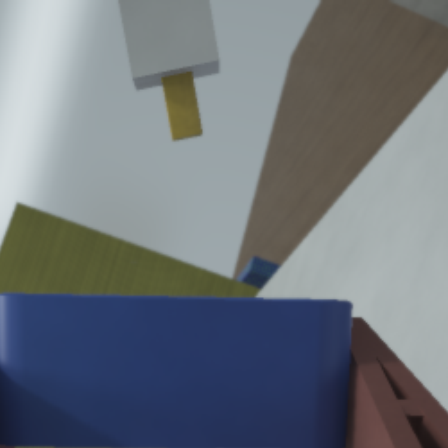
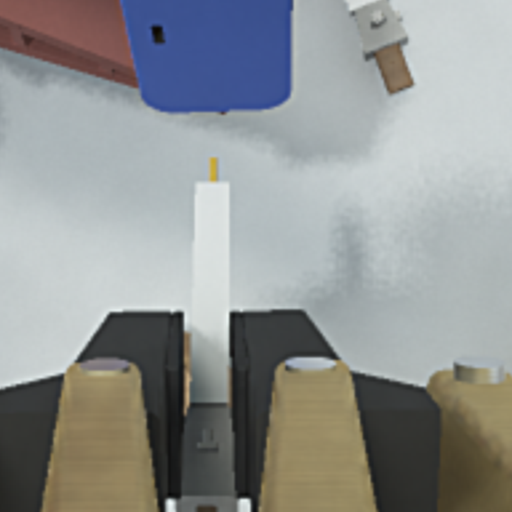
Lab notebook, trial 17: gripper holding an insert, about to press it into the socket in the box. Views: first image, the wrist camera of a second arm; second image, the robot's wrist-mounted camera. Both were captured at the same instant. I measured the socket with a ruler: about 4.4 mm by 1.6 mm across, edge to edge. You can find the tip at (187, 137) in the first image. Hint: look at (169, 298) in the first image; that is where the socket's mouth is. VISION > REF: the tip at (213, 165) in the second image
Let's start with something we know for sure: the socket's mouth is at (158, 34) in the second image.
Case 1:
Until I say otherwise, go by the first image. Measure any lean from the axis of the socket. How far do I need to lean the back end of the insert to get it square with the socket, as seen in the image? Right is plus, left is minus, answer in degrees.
11°
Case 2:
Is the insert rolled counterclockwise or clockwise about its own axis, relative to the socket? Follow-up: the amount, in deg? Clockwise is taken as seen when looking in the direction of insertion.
3° clockwise
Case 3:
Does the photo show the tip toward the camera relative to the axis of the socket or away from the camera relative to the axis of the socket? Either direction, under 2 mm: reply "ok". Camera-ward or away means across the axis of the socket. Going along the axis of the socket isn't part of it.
Away
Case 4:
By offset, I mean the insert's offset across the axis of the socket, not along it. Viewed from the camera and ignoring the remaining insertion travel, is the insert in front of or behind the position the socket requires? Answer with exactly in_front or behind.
behind
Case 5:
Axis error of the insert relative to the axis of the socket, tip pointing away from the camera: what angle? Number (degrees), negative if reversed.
0
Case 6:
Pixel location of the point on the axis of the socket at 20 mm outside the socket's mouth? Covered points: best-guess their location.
(171, 117)
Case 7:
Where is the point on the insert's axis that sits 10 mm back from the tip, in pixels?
(172, 52)
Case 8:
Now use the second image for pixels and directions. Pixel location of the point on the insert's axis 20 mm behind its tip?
(211, 287)
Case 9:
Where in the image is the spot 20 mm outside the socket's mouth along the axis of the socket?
(155, 161)
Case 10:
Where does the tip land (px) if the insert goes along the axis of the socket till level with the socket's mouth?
(213, 40)
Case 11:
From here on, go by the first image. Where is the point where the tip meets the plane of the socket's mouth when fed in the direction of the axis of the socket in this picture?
(184, 301)
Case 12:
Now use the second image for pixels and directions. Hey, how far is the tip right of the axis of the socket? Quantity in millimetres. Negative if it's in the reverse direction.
7.9
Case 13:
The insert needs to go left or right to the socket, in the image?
Left
